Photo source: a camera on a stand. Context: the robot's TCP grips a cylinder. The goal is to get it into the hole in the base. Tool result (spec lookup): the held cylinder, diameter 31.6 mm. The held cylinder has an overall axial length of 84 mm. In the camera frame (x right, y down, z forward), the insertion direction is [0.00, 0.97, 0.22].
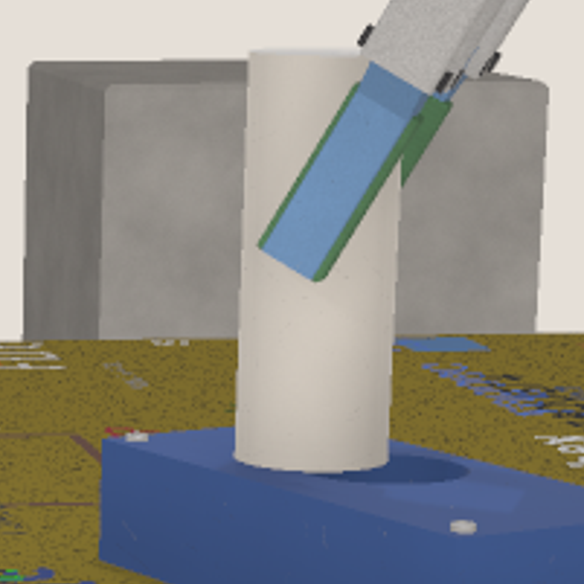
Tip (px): x=310, y=457
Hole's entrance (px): x=383, y=468
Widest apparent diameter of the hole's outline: 174 px
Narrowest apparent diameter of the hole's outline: 30 px
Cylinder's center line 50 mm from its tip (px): x=320, y=218
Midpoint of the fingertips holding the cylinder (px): x=309, y=251
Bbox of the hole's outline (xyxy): [297, 453, 470, 484]
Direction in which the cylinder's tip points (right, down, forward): [0.00, 0.97, 0.23]
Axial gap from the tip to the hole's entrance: 1 mm
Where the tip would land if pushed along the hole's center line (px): x=310, y=464
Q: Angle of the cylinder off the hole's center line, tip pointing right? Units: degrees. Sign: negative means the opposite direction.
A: 0
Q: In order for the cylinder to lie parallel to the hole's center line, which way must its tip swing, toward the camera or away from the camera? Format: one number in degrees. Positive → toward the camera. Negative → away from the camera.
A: 0
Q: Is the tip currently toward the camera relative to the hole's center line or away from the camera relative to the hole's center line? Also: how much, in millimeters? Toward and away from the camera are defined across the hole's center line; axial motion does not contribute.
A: Can't tell exactly from this view: somewhere between 1 mm toward and 14 mm away. A closer look or another angle would help.
